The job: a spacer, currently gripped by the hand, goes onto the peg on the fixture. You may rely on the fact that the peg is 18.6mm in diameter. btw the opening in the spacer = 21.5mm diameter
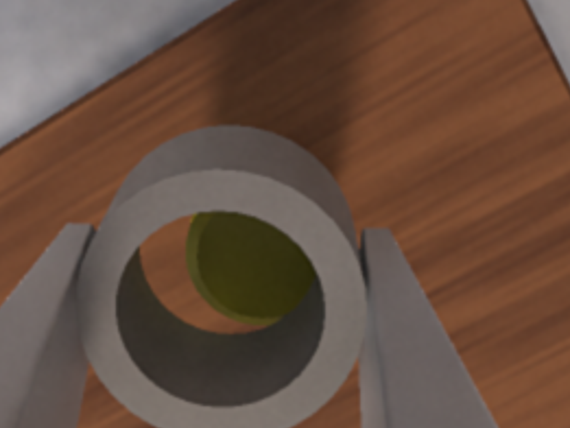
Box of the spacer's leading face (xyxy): [105, 125, 355, 363]

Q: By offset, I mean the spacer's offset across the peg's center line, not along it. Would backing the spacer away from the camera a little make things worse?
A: No
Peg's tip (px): (261, 257)
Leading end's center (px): (229, 249)
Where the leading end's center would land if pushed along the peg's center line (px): (229, 248)

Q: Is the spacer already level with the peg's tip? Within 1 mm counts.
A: Yes
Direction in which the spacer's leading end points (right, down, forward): [0.09, -0.38, 0.92]
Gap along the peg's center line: 0 mm
